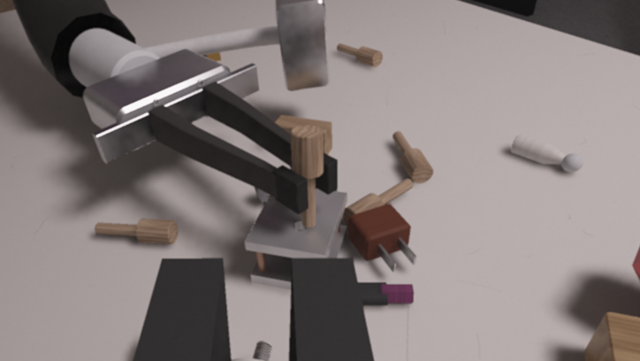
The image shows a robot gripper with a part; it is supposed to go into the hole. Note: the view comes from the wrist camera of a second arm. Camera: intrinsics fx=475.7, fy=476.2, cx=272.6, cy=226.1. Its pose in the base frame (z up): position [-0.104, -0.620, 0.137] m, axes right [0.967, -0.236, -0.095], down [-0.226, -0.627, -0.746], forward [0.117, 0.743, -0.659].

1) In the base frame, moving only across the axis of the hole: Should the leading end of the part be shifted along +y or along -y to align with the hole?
+y
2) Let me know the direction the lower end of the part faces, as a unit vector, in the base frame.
[-0.07, -0.13, -0.99]
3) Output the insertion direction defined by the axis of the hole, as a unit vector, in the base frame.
[0.00, 0.00, -1.00]
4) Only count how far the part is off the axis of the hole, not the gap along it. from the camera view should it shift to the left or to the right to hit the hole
to the left
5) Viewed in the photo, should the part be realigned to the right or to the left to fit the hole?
Left
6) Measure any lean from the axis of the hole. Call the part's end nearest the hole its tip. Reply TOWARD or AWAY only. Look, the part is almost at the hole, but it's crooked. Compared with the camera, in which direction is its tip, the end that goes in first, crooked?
TOWARD
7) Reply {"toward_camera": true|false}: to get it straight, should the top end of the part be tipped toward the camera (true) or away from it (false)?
{"toward_camera": true}
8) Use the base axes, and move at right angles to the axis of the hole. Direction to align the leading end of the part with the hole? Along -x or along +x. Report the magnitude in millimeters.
4.4 mm -x
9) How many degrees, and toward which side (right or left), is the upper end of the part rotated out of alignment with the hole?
2° to the right
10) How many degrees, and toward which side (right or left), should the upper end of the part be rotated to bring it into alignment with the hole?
2° to the left
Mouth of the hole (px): (300, 225)
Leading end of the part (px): (308, 224)
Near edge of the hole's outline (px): (300, 230)
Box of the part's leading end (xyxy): [303, 221, 314, 227]
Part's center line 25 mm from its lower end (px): (307, 183)
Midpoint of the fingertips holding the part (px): (318, 187)
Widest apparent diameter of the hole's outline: 14 px
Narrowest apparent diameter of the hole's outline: 10 px
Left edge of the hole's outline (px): (293, 226)
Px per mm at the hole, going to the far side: 1.2
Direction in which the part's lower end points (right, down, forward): [0.06, 0.84, 0.54]
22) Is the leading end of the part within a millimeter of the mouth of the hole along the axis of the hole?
Yes
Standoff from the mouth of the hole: 0.6 mm
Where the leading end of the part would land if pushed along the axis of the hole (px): (308, 225)
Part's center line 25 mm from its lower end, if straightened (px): (306, 187)
